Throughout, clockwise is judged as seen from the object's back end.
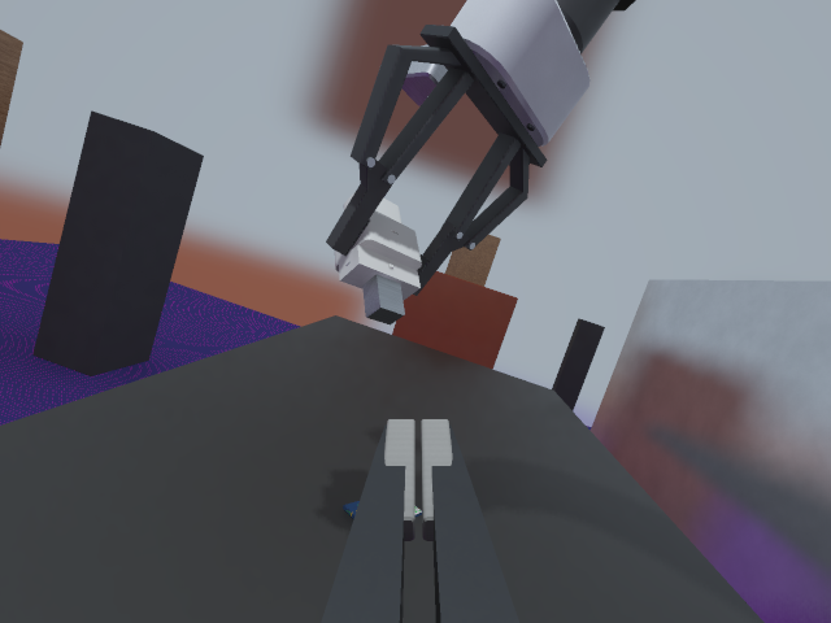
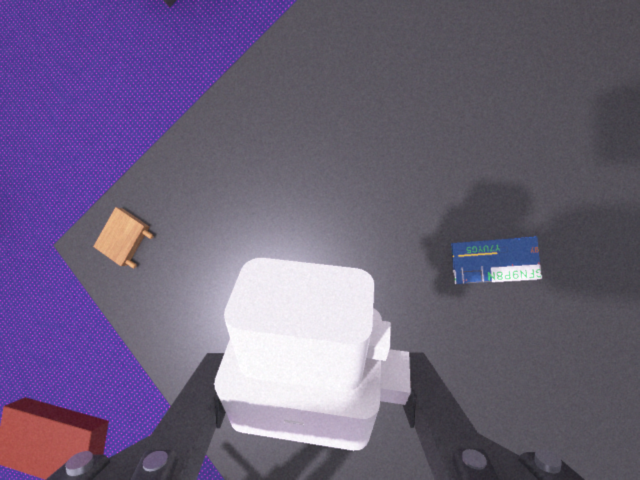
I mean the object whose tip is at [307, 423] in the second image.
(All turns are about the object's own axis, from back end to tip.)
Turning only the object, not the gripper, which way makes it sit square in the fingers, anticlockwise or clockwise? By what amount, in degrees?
9° anticlockwise
